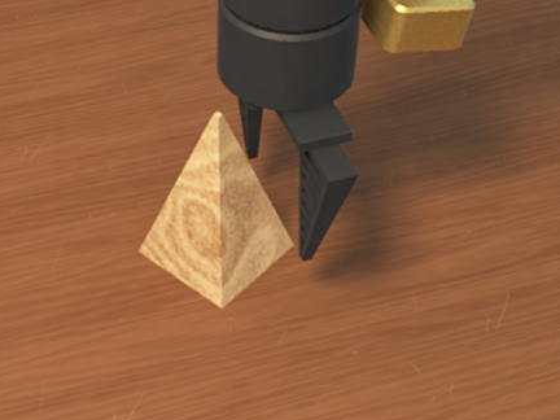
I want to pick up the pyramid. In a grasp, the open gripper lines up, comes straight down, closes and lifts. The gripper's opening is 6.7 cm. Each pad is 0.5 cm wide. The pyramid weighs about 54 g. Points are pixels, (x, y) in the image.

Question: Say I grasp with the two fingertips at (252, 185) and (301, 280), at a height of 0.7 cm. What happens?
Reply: It slips out as the fingers close.
